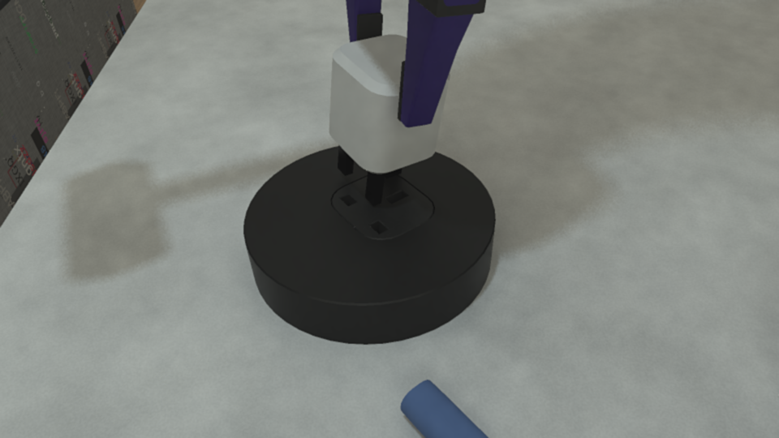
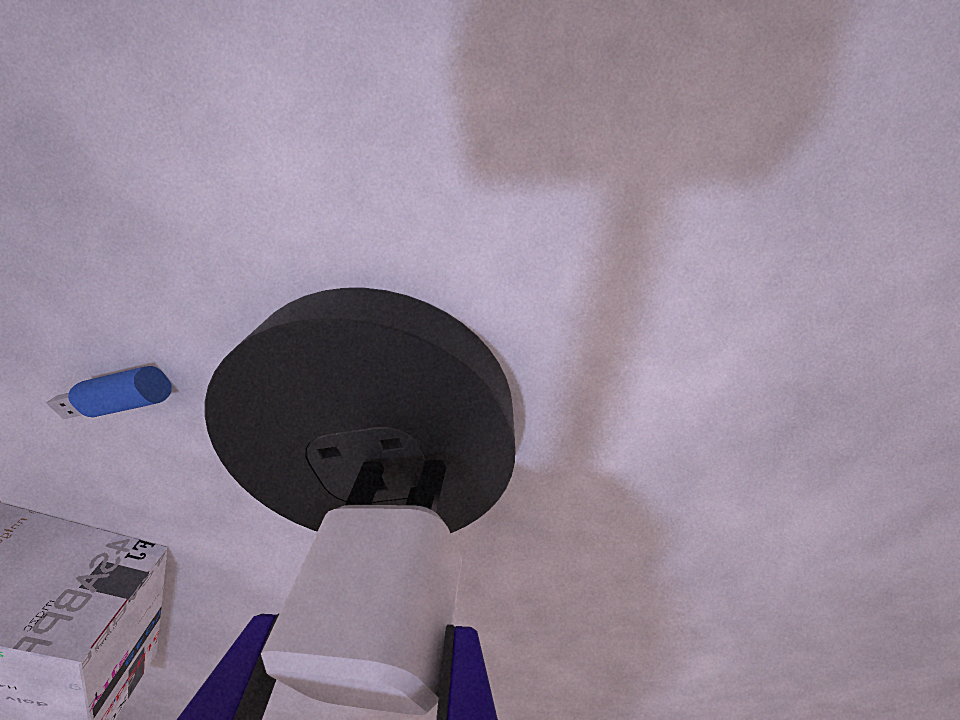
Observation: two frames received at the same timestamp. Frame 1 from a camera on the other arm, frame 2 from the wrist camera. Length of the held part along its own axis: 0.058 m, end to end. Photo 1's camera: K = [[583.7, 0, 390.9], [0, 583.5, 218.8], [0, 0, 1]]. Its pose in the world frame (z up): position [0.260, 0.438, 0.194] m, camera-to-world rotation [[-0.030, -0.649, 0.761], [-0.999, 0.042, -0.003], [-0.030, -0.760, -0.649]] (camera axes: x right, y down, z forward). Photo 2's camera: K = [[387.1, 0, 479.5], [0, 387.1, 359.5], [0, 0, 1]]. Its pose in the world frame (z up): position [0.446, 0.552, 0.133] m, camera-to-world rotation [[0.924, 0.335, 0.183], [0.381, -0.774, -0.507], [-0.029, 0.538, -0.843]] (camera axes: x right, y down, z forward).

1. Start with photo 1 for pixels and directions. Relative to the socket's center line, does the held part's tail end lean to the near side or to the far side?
near side
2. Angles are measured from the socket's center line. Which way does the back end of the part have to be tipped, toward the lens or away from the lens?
Away from the lens
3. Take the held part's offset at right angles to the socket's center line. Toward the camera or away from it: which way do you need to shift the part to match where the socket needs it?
Toward
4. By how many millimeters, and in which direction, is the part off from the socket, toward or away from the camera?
15.3 mm away from the camera
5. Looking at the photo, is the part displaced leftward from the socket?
Yes
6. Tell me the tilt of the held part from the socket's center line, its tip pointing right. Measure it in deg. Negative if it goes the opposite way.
-8
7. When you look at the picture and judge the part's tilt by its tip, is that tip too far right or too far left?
The tip is too far left.
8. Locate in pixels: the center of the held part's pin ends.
[377, 179]
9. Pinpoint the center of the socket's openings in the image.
[382, 203]
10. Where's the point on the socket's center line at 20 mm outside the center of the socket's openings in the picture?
[380, 164]
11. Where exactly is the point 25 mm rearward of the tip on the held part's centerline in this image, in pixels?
[382, 131]
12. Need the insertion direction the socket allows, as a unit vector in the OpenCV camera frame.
[0.03, 0.76, 0.65]
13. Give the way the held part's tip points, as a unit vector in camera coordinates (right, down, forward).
[-0.11, 0.73, 0.68]
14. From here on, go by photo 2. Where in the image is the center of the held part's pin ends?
[413, 480]
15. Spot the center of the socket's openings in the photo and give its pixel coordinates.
[370, 468]
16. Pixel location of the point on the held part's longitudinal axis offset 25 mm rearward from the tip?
[391, 552]
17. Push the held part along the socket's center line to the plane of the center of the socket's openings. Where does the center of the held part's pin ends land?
[413, 477]
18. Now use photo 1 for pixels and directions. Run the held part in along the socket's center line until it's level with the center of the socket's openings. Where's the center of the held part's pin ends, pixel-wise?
[377, 181]
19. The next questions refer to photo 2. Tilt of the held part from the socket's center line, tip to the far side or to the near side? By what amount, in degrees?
8° to the near side
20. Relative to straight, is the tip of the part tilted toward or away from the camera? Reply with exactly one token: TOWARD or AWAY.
TOWARD
